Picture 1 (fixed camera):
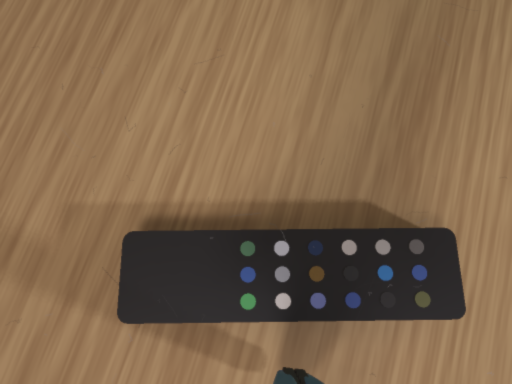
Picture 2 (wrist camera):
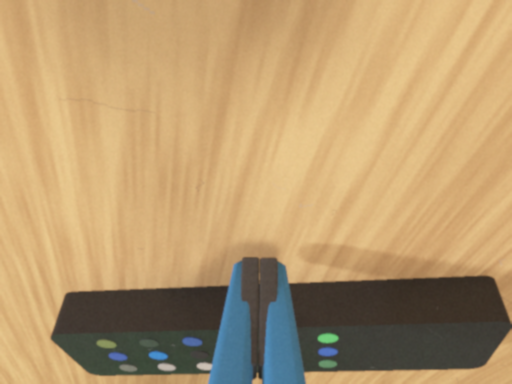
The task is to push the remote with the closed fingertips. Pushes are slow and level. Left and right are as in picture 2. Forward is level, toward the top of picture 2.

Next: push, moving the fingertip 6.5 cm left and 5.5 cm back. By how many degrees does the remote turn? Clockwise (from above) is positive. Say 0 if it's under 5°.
-14

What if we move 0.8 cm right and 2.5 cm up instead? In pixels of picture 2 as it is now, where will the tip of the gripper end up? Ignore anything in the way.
(288, 349)

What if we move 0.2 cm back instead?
(259, 269)

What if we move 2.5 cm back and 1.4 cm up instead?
(258, 345)

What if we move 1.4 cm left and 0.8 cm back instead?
(215, 278)

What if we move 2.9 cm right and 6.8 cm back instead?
(328, 356)
